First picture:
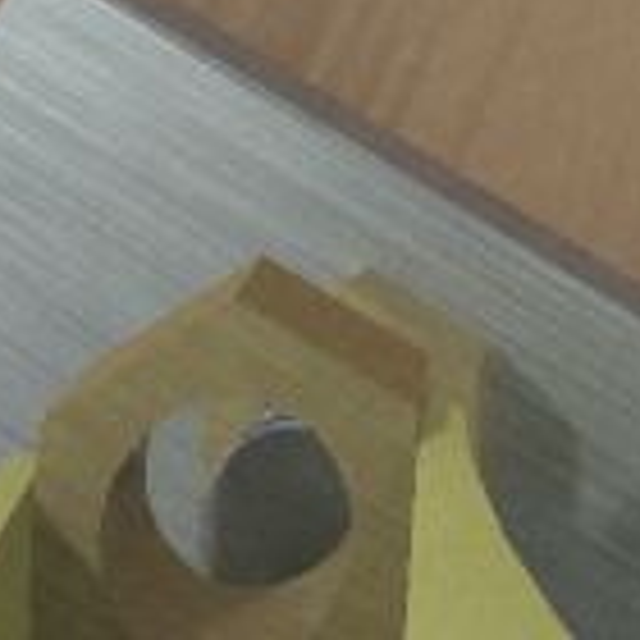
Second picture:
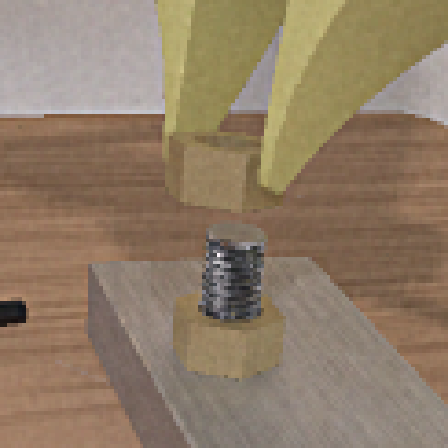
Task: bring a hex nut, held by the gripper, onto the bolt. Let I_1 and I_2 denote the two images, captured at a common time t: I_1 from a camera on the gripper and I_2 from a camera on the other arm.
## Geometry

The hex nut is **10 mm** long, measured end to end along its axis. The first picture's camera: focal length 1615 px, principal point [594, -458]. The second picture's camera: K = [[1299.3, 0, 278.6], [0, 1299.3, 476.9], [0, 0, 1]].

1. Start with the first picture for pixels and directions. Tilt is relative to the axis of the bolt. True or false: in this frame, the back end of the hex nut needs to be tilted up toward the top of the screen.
True

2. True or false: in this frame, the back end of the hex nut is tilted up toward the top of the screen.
False

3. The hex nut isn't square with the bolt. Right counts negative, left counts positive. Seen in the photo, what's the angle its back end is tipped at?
-4°

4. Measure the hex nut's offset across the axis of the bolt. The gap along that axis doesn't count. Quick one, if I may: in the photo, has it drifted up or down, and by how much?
Up, 5.2 mm

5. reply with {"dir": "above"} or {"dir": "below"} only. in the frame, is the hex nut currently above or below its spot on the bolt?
{"dir": "above"}
